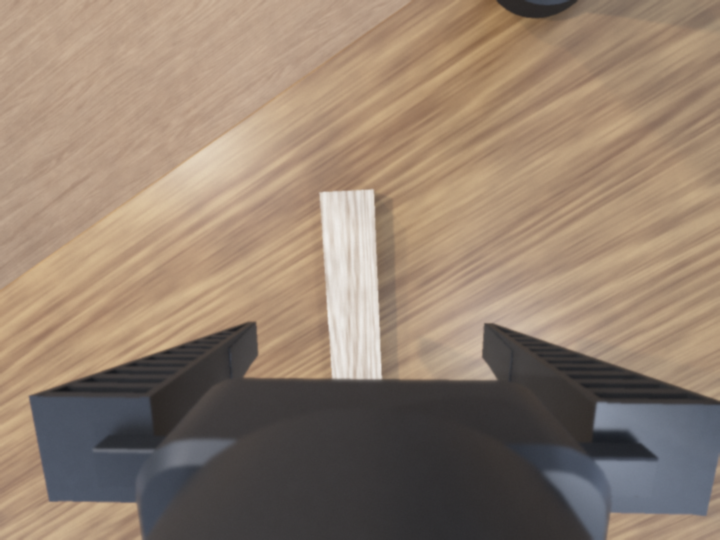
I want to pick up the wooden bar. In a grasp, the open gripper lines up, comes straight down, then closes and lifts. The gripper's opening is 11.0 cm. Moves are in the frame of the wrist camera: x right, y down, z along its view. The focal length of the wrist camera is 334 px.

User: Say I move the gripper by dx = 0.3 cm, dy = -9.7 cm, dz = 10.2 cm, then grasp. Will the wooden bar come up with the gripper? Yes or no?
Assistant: Yes

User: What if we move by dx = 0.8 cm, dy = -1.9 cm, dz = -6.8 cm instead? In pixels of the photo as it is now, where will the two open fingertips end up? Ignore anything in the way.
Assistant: [215, 321] and [600, 323]

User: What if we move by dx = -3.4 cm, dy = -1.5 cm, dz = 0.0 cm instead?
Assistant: [188, 308] and [412, 309]

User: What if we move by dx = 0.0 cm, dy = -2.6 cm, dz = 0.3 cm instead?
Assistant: [259, 285] and [480, 285]

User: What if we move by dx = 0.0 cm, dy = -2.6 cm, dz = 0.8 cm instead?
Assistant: [262, 285] and [477, 285]
